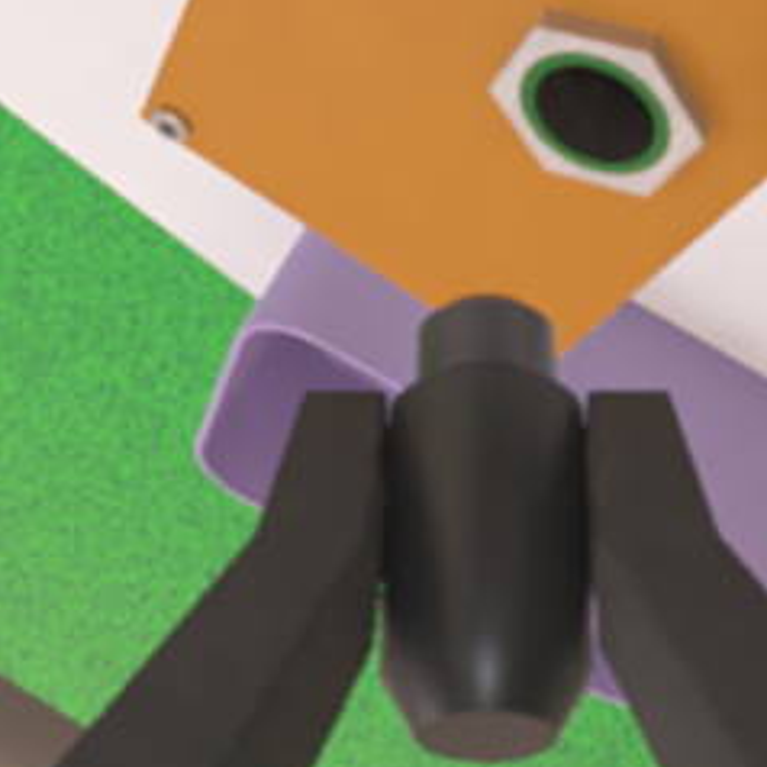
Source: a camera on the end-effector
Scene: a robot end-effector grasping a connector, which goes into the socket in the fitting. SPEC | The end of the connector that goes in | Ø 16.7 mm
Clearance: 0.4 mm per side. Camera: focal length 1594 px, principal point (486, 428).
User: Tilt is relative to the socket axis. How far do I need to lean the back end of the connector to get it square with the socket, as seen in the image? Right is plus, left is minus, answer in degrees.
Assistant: -22°
